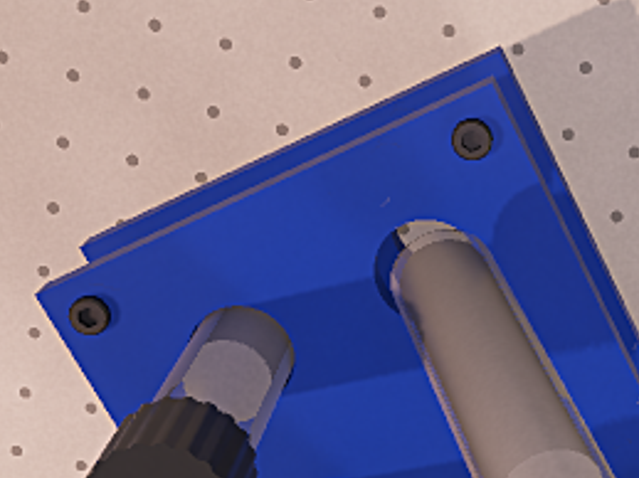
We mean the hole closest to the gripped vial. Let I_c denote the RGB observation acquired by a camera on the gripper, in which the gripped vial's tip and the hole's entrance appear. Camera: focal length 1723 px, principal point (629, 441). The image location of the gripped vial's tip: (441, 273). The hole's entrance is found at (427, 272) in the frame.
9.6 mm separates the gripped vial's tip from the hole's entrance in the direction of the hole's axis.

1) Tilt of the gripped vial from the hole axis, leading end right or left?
Left
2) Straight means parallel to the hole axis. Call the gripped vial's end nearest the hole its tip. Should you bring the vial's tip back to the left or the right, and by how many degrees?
The right, 20°
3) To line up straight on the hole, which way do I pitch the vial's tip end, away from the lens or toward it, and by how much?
Away from the lens, 6°
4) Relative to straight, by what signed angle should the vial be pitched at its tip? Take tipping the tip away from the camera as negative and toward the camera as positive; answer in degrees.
-6°
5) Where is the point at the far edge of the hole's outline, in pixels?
(415, 321)
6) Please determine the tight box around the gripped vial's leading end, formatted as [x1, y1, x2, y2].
[394, 230, 487, 315]
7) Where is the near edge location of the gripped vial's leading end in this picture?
(454, 231)
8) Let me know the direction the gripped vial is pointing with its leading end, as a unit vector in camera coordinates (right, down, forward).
[-0.31, -0.54, 0.78]
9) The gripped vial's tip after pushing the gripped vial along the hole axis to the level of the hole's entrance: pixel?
(446, 252)
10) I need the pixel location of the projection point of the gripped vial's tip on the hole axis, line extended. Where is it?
(421, 294)
